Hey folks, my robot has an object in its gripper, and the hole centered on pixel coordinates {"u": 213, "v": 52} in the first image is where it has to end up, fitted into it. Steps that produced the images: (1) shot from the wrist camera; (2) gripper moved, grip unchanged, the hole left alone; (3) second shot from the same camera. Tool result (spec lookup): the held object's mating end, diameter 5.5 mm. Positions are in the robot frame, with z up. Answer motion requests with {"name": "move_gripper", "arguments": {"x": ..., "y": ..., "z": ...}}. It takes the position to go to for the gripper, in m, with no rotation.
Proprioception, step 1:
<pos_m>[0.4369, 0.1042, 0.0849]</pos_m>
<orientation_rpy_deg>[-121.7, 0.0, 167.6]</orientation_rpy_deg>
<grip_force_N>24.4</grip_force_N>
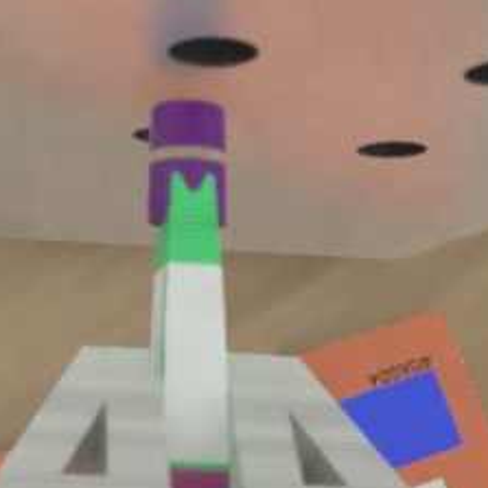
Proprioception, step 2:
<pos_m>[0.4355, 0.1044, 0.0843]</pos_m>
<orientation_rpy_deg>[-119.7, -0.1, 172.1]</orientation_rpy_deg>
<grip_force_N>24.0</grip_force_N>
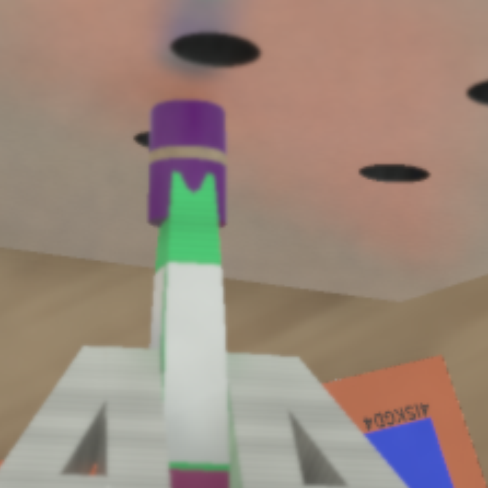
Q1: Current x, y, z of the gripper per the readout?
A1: [0.4355, 0.1044, 0.0843]
